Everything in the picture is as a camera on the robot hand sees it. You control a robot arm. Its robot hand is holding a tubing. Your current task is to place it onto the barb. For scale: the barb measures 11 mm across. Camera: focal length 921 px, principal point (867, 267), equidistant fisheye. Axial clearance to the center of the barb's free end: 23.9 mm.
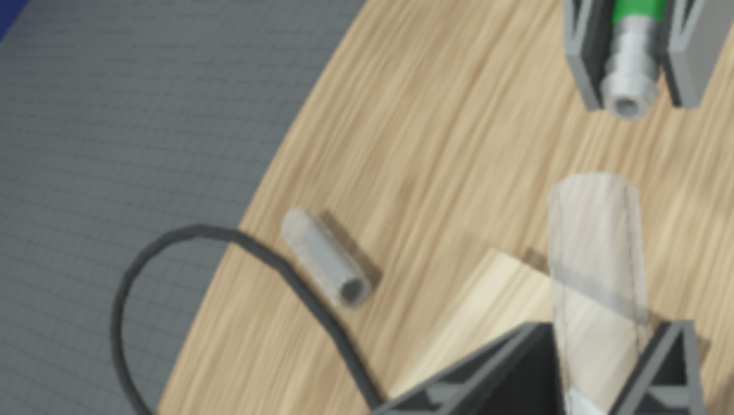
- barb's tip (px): (626, 107)

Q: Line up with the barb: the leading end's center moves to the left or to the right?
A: right

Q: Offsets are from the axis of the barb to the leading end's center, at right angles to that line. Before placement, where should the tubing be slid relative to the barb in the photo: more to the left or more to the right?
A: It should be slid more to the right.
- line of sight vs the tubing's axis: 61.5°

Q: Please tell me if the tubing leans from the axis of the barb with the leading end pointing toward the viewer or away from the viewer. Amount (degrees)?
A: toward, 1.1°

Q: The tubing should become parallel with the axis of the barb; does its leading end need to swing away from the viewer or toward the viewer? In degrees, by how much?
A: away, 1.1°
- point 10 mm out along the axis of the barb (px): (619, 152)

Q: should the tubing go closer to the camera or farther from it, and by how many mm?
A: farther from the camera, 8 mm

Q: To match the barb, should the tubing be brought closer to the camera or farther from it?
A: Farther
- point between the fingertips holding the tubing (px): (613, 374)
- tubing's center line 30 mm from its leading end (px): (603, 368)
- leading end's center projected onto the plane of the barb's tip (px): (614, 79)
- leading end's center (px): (593, 194)
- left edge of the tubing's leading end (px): (548, 194)
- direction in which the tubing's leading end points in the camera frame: [-0.17, -0.91, 0.37]

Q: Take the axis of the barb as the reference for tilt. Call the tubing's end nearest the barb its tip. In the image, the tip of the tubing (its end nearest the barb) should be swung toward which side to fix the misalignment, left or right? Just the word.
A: right

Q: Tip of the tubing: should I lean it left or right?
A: Right.
